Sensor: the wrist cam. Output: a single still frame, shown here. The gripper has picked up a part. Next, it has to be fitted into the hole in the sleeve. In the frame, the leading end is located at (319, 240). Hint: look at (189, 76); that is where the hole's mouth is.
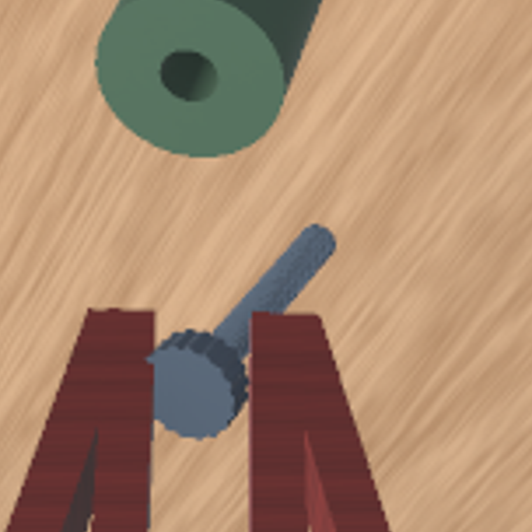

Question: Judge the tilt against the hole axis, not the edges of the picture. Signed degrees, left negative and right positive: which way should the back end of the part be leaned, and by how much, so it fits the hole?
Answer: +13°
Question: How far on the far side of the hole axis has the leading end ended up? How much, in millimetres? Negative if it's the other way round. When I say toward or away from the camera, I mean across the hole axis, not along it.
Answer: 9.6
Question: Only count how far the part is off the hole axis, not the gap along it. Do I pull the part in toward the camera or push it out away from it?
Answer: Pull it in toward the camera, 9.6 mm.
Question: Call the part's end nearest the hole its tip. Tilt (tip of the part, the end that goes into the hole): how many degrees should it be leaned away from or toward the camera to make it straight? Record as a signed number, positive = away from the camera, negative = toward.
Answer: -5°
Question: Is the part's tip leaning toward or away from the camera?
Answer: It's leaning away from the camera.
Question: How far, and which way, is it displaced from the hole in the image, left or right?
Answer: 13.7 mm right
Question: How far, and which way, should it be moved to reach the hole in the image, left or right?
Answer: 13.7 mm left
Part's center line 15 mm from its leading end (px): (241, 329)
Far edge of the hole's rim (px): (180, 99)
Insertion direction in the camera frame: [0.24, -0.54, 0.81]
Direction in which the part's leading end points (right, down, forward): [0.41, -0.38, 0.83]
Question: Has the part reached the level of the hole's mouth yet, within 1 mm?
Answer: Yes
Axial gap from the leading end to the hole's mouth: 0.6 mm
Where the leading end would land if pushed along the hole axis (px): (320, 236)
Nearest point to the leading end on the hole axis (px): (187, 80)
